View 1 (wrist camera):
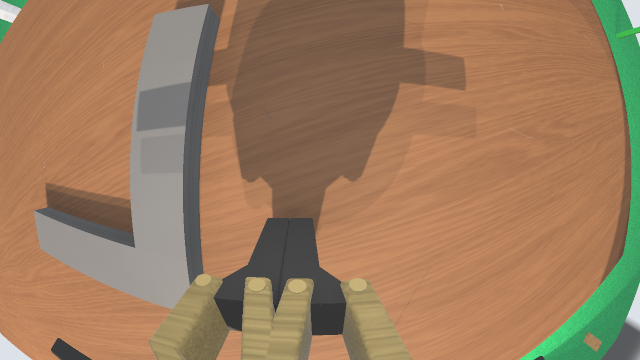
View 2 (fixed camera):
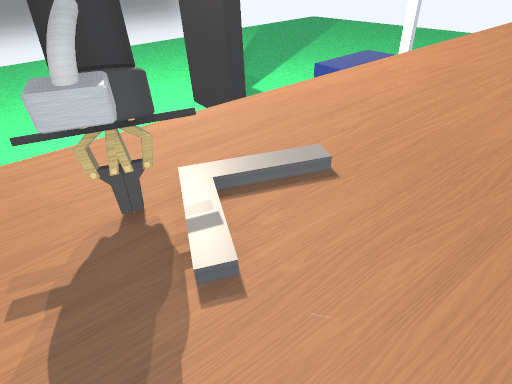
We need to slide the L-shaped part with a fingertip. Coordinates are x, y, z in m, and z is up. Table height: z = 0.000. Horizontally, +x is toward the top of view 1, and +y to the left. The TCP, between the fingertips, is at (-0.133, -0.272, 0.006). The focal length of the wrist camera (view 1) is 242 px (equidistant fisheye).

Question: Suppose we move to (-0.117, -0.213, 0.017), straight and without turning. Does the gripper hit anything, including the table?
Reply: Yes

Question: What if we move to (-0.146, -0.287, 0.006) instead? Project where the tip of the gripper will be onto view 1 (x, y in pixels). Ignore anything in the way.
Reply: (328, 265)
